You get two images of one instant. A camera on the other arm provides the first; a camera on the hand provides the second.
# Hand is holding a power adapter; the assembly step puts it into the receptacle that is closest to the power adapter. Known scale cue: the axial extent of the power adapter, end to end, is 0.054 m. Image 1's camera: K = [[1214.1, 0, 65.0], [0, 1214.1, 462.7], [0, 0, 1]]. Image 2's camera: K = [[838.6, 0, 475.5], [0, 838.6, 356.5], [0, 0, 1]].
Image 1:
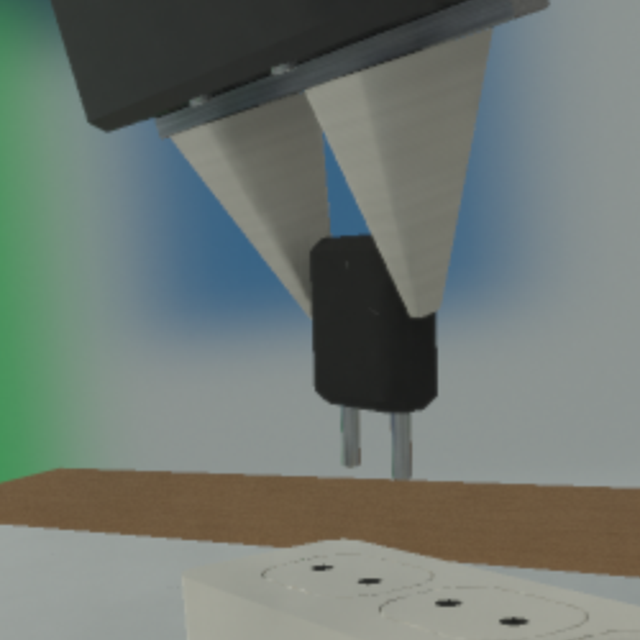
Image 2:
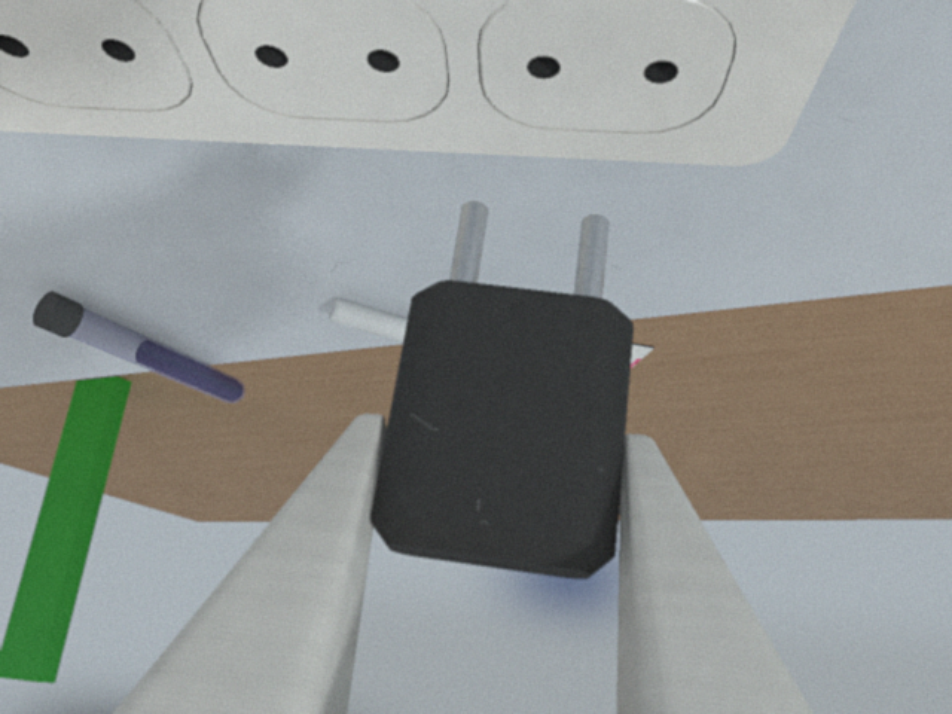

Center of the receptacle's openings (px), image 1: (345, 574)
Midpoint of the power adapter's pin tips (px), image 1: (376, 472)
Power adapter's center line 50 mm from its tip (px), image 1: (370, 254)
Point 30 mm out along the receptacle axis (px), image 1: (336, 451)
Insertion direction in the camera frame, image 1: [0.10, 0.99, 0.14]
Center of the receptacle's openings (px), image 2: (602, 69)
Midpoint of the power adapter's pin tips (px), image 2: (535, 213)
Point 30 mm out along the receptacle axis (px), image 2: (595, 229)
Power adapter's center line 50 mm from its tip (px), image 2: (492, 529)
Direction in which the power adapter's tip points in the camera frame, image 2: [0.14, -0.92, 0.36]
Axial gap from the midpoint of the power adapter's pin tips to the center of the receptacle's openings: 25.2 mm
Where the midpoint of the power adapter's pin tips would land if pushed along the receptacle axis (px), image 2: (544, 84)
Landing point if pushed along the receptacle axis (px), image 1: (383, 578)
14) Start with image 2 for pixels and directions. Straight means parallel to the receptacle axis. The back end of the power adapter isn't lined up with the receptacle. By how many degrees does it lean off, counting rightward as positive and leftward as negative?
-3°
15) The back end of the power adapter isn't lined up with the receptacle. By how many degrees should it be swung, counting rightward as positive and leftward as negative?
+3°
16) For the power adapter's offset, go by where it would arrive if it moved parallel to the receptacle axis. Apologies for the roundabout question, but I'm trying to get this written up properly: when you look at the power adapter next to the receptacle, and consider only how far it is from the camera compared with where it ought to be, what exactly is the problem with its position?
It's too far from the camera
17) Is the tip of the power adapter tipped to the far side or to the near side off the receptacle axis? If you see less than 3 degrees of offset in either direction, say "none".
none
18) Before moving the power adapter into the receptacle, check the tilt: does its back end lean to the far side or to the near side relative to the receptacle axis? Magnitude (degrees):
0 degrees
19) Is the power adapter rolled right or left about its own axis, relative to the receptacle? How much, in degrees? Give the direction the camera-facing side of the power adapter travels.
Right, 1 degree
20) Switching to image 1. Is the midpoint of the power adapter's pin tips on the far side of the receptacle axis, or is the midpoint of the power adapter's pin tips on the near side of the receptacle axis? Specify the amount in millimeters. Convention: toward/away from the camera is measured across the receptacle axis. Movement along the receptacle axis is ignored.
Near side, 5.1 mm
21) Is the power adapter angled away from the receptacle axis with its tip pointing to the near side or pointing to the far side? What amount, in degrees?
Far side, 2 degrees
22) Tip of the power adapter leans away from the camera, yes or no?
Yes
